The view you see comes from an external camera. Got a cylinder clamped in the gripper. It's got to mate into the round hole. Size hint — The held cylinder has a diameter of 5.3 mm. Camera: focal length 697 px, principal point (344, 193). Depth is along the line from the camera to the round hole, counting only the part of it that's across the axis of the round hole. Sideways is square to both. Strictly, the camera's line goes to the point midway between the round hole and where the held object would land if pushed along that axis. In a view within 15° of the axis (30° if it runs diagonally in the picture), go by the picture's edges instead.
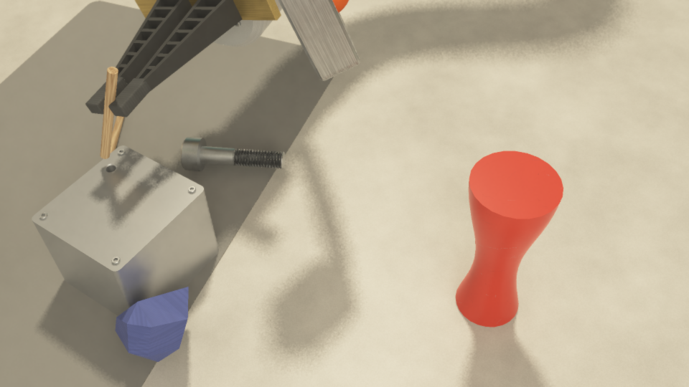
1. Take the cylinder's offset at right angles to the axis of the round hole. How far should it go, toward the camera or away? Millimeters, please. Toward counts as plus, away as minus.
+3.6 mm

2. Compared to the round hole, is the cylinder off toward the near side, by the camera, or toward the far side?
Toward the far side, 3.6 mm.

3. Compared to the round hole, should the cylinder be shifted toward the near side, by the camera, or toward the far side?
Toward the near side, 3.6 mm.

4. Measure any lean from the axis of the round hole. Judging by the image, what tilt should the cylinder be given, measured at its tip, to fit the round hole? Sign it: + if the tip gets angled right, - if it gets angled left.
16°

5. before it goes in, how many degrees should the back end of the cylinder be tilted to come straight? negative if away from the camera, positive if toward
-11°
